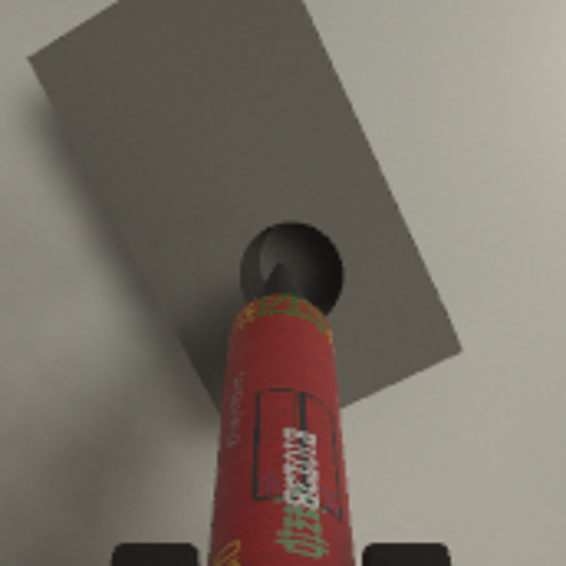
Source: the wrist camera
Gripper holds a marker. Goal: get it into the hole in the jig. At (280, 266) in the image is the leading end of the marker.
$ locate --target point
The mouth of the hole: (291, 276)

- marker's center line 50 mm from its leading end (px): (280, 405)
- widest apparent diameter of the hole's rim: 107 px
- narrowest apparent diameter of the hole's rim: 104 px
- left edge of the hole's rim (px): (239, 275)
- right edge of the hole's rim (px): (343, 276)
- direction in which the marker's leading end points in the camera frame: [-0.01, -0.58, 0.82]
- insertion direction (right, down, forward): [0.11, -0.32, 0.94]
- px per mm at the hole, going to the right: 5.1
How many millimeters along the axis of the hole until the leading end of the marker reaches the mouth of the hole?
Hard to tell from nearly end-on: probably 1 to 20 mm. A side view would settle it.
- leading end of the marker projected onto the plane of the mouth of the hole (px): (286, 261)
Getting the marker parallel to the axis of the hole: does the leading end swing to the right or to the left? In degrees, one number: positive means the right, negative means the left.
6
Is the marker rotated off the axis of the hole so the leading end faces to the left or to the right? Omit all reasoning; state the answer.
left
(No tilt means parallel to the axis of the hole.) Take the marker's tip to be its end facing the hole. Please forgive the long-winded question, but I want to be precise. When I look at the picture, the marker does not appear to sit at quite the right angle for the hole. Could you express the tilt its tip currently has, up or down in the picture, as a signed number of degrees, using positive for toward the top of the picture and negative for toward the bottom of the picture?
+17°
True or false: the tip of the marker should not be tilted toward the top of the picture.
True
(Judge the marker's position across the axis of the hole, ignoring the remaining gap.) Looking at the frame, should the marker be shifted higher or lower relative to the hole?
Lower
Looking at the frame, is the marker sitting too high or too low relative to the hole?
Too high
